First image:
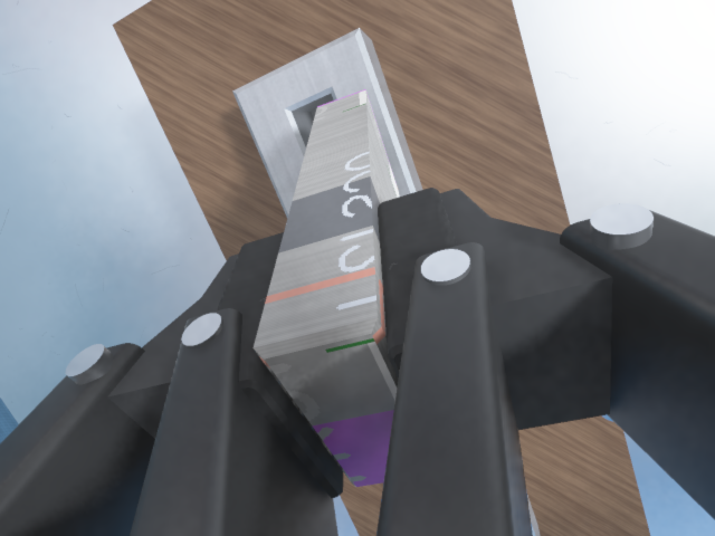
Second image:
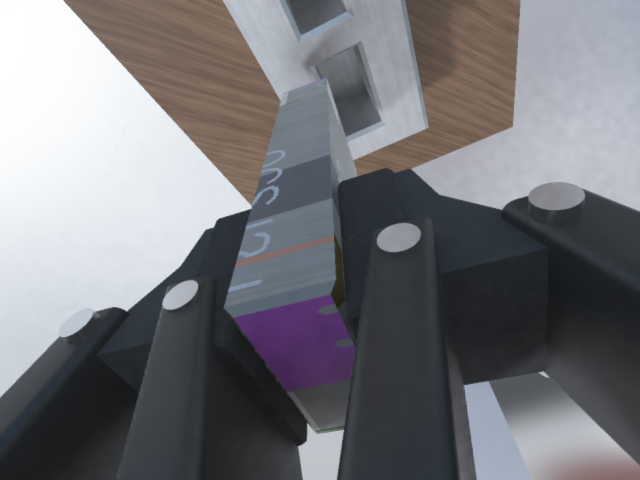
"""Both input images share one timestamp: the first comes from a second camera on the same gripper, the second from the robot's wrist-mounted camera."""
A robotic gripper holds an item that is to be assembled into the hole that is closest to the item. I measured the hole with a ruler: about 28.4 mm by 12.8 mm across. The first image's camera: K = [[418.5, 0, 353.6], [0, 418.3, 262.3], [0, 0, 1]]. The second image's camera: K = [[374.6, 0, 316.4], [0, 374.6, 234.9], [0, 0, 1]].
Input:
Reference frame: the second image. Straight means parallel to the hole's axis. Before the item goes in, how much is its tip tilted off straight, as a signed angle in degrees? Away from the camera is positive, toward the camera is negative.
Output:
+20°
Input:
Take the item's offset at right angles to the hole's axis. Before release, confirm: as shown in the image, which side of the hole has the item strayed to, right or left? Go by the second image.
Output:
Left
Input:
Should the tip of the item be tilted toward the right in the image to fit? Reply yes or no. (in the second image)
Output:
no
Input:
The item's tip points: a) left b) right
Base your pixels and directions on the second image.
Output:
b
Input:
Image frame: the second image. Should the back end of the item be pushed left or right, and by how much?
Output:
Right, 5°
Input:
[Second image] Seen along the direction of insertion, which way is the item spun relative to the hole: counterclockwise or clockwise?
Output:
It's spun clockwise.
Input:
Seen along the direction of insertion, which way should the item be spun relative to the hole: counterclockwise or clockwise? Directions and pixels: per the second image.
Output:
It should be spun counterclockwise.
